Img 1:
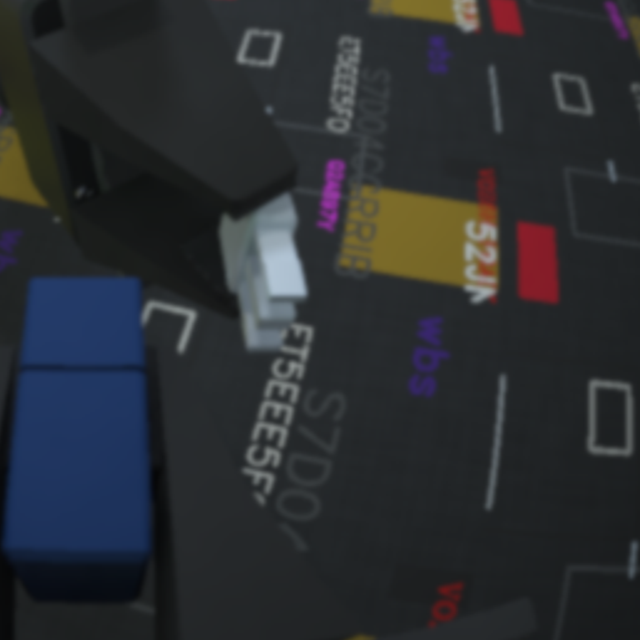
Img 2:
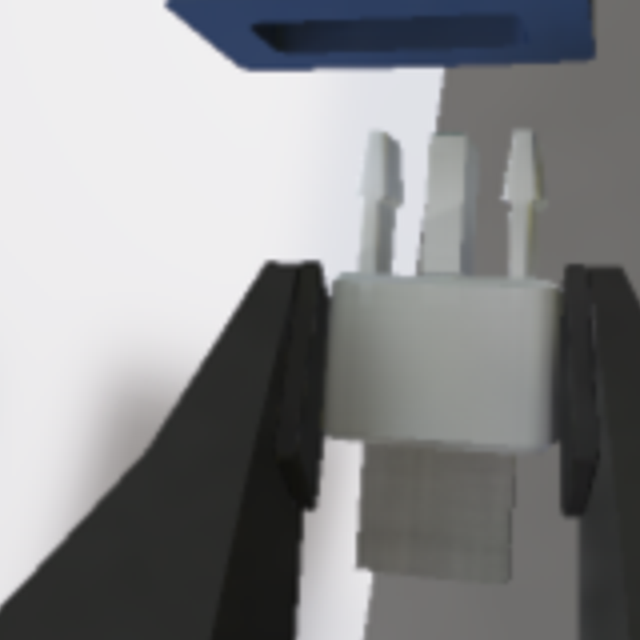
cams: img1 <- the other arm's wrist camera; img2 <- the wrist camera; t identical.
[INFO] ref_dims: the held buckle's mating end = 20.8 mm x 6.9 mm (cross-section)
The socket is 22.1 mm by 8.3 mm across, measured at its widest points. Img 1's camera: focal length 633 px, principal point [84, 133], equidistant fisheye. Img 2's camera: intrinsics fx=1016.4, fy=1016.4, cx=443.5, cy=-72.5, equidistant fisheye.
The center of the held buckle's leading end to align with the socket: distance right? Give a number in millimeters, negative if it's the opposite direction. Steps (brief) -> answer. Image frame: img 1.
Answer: Tip at [276, 325], socket at [87, 334]
Gap along the axis ≈ 0.5 mm
Pushed straight in, it lands at [276, 327]
Its miss has a component of 190.3 px right
Scale that way ≈ 5.45 px/mm
Offset = 190.3 / 5.45 = 34.9 mm
Answer: -34.9

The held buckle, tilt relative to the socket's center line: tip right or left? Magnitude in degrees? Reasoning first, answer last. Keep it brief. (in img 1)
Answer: Tip at [276, 325]
20 mm back along its center line: [259, 245]
If it were straight, that would be at [258, 248]
The difference has a component of 0.8 px right
At about 4.73 px/mm, that's 0.8 / 4.73 = 0.2 mm
Its tail end leans asin(0.2 / 20) = 1° that way, so its tip points left
Answer: 1° left

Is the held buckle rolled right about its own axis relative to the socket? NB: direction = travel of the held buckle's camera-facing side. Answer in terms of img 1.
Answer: Yes

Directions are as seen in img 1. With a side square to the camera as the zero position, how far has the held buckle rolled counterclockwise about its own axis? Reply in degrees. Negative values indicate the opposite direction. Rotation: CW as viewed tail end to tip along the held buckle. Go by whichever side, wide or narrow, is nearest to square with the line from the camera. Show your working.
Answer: Across its tip, its midline runs from [258, 325] to [293, 324]
Square to the camera, that would run from [258, 329] to [293, 320]
So it's rolled about 21° counterclockwise
Answer: 21

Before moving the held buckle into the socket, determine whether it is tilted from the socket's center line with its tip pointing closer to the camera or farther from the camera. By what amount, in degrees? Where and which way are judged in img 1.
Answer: 2° farther

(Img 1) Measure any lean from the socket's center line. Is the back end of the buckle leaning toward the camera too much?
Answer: Yes

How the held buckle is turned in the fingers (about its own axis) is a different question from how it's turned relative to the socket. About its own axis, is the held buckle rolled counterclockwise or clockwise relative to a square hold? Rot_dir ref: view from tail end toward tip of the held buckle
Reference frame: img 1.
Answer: Counterclockwise

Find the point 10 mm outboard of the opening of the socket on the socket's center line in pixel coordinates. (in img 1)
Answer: [88, 292]

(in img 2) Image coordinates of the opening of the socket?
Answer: [389, 35]

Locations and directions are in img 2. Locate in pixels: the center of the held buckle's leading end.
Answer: [455, 137]

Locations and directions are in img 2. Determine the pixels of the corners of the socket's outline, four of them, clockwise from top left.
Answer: [243, 22], [520, 12], [531, 45], [277, 54]

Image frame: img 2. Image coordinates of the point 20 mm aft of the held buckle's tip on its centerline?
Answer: [445, 314]

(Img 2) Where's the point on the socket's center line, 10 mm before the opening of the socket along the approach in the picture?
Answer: [385, 156]

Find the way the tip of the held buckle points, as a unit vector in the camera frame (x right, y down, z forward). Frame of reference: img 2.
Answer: [0.05, -0.91, 0.41]

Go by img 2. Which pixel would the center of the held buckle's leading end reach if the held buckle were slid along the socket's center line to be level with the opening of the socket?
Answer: [455, 133]
